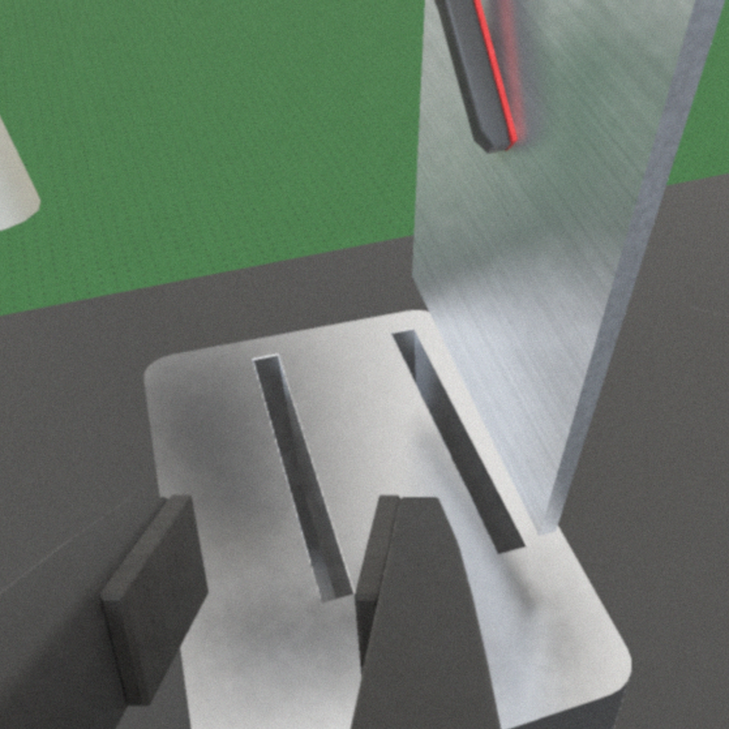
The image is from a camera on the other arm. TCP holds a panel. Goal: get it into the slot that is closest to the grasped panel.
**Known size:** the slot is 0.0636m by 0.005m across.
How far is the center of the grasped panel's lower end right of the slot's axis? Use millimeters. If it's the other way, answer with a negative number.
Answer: 4.4
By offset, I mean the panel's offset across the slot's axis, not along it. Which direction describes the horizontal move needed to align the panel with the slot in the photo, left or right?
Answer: Left
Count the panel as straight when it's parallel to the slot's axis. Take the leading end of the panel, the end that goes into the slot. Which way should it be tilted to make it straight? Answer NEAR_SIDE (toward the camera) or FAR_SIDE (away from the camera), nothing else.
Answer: NEAR_SIDE
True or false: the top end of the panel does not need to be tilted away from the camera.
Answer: False
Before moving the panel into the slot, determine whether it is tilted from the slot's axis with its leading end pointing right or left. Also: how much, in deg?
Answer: left, 4.3°
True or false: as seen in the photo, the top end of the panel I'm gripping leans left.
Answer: False
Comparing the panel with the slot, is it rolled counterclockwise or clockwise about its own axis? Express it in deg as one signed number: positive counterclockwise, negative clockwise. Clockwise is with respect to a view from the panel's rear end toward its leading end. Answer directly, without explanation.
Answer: 1.2
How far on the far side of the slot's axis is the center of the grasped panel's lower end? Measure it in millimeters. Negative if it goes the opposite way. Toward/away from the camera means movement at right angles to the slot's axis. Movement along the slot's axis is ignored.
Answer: -6.7
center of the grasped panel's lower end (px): (475, 390)
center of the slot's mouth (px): (450, 425)
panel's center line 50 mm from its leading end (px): (515, 116)
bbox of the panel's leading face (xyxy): [412, 275, 555, 536]
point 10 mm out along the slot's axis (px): (450, 384)
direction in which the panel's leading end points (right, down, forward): [-0.11, 0.60, 0.79]
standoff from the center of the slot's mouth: 14.4 mm
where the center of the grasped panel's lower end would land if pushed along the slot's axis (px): (473, 450)
